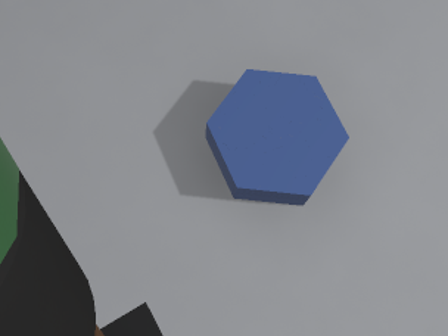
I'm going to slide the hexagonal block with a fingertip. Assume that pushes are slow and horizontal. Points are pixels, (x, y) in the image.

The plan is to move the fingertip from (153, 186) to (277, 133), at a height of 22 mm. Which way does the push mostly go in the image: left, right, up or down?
right

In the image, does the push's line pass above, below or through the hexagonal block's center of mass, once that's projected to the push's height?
Through it

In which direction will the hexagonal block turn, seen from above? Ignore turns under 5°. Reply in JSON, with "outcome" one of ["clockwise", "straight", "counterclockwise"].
{"outcome": "straight"}
